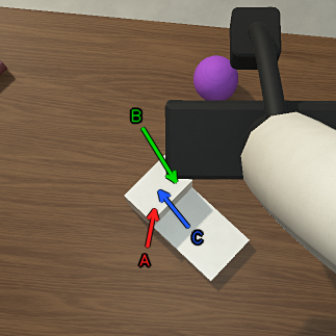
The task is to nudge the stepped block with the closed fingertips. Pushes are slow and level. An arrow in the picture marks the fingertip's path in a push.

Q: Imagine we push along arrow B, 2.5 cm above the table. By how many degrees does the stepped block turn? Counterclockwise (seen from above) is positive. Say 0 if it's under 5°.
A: -17
